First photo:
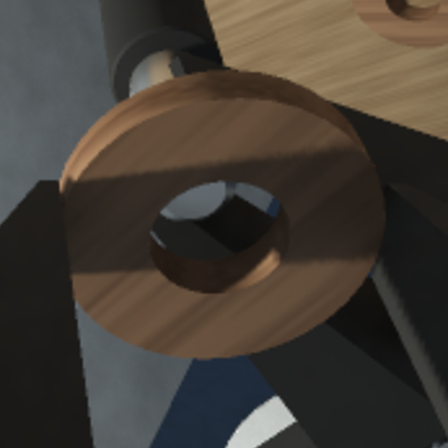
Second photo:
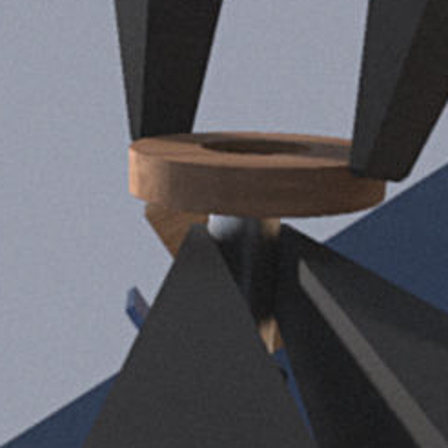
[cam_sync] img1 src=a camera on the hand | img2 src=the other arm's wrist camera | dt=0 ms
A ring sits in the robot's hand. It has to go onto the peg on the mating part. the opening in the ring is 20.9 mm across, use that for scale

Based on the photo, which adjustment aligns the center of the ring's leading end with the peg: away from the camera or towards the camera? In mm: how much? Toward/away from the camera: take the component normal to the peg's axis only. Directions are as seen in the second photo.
2.7 mm away

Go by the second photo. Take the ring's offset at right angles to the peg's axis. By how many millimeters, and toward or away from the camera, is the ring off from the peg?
2.7 mm toward the camera.

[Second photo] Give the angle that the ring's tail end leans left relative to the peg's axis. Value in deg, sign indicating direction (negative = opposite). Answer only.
0

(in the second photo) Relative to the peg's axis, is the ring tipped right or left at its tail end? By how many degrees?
0 deg

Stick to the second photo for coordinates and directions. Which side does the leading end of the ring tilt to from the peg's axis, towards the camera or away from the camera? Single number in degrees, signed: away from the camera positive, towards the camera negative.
0

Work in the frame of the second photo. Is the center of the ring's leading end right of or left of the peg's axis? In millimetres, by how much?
1.4 mm right

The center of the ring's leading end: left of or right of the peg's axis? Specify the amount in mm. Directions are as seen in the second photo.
1.4 mm right

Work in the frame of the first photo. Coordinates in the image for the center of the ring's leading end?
(211, 206)

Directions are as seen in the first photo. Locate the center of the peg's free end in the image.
(193, 193)

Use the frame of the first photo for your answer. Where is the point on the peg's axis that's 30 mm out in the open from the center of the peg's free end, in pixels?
(221, 319)

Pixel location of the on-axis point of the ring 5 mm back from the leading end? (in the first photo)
(216, 225)

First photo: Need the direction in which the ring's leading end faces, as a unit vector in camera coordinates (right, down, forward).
[0.01, -0.58, 0.82]

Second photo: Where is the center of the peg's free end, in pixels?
(245, 196)

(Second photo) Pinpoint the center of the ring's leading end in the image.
(253, 190)

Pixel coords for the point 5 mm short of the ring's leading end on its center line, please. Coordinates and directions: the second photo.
(254, 165)

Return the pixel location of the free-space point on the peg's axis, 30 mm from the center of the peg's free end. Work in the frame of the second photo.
(253, 39)

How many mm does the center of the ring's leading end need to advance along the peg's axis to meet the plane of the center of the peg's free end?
1.8 mm

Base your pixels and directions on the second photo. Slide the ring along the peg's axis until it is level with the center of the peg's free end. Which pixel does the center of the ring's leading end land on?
(252, 199)

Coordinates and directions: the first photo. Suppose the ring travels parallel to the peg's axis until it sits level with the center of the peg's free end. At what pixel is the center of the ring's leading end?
(209, 200)

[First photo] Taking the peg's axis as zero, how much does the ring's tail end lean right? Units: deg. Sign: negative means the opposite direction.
0
